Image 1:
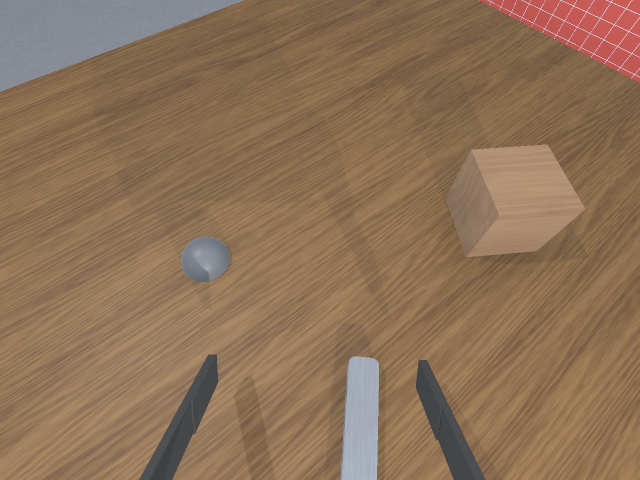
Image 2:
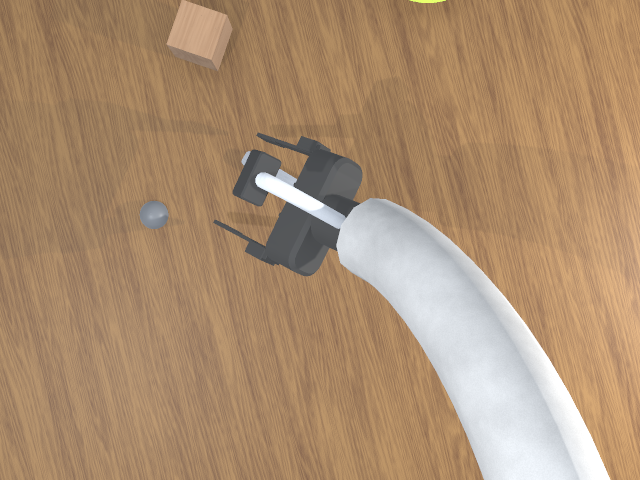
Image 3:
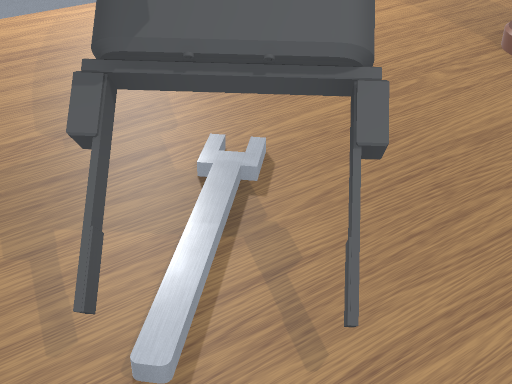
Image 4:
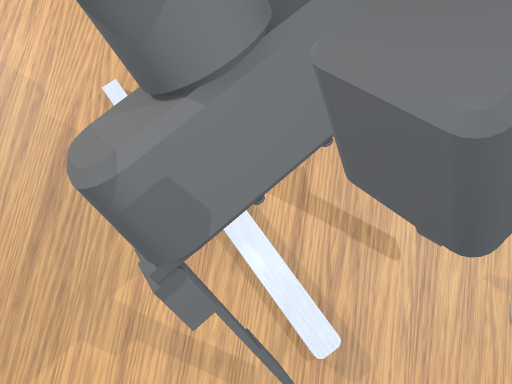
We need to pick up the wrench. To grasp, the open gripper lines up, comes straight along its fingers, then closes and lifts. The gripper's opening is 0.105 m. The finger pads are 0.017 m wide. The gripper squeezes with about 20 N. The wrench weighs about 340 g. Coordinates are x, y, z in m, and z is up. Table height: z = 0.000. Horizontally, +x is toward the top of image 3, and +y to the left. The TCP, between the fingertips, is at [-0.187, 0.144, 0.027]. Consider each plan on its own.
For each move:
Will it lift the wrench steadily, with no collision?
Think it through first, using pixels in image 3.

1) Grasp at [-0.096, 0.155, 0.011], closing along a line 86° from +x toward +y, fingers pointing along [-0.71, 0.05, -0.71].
Open fingertips: [109, 220] and [303, 228]
Their height above the table: 0.011 m
Way in: clear.
The fingers overlap it by 0.007 m from their tips.
Width at the pads: 0.017 m
Once gripped, the pads press on it about 5° from head-on.
Weight: about 340 g
Center of mass: [208, 219]
The pads can hold that.
Answer: Yes

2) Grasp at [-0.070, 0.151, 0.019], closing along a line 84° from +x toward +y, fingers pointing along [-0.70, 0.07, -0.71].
Open fingertips: [123, 181] and [307, 191]
Their height above the table: 0.019 m
Way in: clear.
Between the pads: nothing. They close 0.004 m short of it.
Answer: No

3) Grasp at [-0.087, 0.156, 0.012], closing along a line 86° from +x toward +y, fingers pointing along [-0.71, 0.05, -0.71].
Open fingertips: [110, 210] and [300, 218]
Their height above the table: 0.012 m
Way in: clear.
The fingers overlap it by 0.006 m from their tips.
Width at the pads: 0.017 m
Once gripped, the pads press on it about 5° from head-on.
Weight: about 340 g
Center of mass: [208, 219]
The pads can hold that.
Answer: Yes

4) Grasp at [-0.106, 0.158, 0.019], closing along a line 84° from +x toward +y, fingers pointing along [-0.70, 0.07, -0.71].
Open fingertips: [99, 217] and [299, 229]
Their height above the table: 0.019 m
Way in: clear.
Between the pads: nothing. They close 0.003 m to the side of it.
Answer: No

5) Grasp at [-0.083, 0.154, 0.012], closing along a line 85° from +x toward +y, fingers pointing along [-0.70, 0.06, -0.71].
Open fingertips: [115, 205] and [303, 215]
Their height above the table: 0.012 m
Way in: clear.
The fingers overlap it by 0.006 m from their tips.
Width at the pads: 0.017 m
Once gripped, the pads press on it about 5° from head-on.
Weight: about 340 g
Center of mass: [208, 219]
The pads can hold that.
Answer: Yes

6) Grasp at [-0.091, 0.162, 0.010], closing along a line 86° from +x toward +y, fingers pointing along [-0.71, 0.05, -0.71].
Open fingertips: [97, 216] and [288, 224]
Their height above the table: 0.010 m
Way in: clear.
The fingers overlap it by 0.009 m from their tips.
Width at the pads: 0.017 m
Once gripped, the pads press on it about 5° from head-on.
Weight: about 340 g
Center of mass: [208, 219]
The pads can hold that.
Answer: Yes

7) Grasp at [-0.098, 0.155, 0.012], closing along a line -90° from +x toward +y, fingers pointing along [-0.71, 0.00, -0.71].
Open fingertips: [106, 224] and [303, 225]
Their height above the table: 0.012 m
Way in: clear.
The fingers overlap it by 0.006 m from their tips.
Width at the pads: 0.018 m
Once gripped, the pads press on it about 10° from head-on.
Weight: about 340 g
Center of mass: [208, 219]
The pads can hold that.
Answer: Yes

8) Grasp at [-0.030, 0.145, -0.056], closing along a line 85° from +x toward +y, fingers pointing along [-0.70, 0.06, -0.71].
Open fingertips: [153, 246] and [307, 255]
Their height above the table: -0.056 m
Way in: a finger hits the table at [167, 129].
Answer: No
